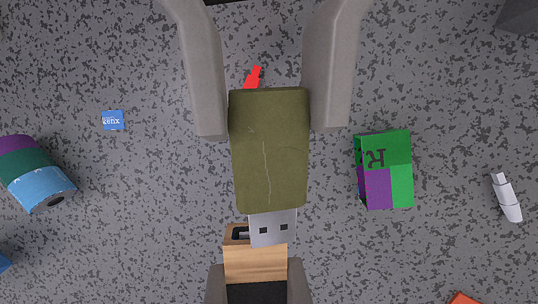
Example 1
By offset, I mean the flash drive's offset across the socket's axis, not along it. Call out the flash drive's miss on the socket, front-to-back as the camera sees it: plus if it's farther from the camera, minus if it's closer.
-5.2 mm

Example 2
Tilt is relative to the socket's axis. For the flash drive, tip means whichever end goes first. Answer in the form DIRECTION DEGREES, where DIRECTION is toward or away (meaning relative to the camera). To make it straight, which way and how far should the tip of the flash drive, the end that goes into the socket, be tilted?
toward 7

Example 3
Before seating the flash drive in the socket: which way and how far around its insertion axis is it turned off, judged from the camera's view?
counterclockwise 7°

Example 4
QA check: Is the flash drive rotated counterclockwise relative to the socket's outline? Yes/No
Yes

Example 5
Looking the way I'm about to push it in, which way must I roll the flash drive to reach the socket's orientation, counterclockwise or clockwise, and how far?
Clockwise, 7°.

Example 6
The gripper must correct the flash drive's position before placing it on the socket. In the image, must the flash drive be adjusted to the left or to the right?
To the left

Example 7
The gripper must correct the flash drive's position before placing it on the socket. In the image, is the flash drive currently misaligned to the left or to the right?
To the right

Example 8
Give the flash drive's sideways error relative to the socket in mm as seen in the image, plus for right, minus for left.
+4.8 mm
